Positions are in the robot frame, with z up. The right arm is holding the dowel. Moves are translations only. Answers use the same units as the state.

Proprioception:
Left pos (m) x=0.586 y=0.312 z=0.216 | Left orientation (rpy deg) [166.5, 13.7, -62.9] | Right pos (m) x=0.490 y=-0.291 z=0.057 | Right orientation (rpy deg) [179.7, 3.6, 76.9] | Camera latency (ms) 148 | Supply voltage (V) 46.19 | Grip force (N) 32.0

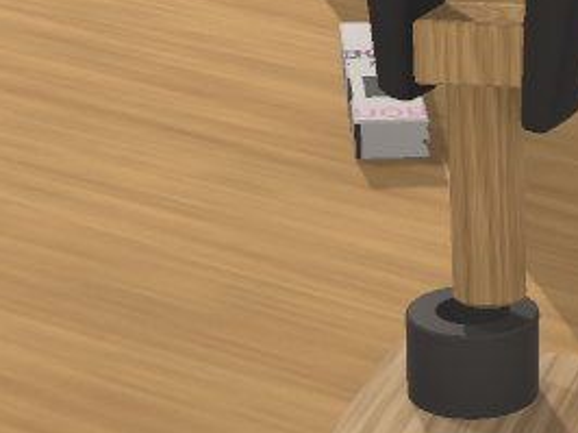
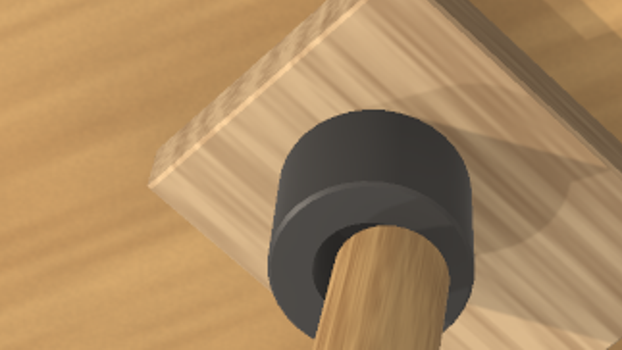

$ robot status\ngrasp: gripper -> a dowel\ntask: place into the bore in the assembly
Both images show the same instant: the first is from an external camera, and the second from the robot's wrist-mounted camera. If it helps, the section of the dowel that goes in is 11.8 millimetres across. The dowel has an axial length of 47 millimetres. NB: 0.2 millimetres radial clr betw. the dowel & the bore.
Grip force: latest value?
32.0 N
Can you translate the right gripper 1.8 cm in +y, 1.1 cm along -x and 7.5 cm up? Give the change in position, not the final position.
x=-0.011 y=0.018 z=0.075
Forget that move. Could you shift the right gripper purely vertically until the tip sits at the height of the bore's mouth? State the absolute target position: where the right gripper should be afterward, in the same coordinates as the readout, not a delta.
x=0.490 y=-0.291 z=0.055
